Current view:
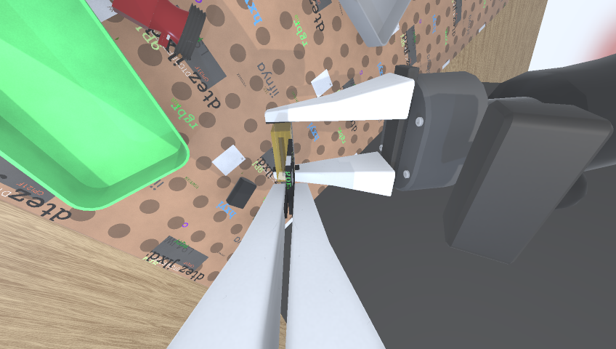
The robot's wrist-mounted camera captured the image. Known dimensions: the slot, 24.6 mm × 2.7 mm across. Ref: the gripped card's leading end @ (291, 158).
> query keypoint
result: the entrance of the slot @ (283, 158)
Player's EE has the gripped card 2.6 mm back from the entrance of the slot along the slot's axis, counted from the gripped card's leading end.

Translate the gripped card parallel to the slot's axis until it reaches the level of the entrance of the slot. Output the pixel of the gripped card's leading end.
(292, 156)

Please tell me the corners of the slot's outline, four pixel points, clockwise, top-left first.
(278, 138), (283, 137), (287, 176), (283, 176)

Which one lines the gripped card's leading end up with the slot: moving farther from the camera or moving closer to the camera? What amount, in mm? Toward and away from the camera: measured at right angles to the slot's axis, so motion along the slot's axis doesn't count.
1.6 mm farther

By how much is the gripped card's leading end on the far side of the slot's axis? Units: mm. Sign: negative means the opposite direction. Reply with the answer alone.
-1.6

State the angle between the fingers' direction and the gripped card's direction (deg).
0

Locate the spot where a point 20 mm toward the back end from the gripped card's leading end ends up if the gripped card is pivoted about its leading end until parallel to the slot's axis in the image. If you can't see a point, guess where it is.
(290, 178)

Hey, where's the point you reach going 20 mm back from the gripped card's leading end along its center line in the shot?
(290, 178)

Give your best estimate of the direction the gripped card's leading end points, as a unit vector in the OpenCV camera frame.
[-0.04, -0.52, 0.85]

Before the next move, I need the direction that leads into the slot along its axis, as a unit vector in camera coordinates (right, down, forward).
[-0.04, -0.52, 0.85]

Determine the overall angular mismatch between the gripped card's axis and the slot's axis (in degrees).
0
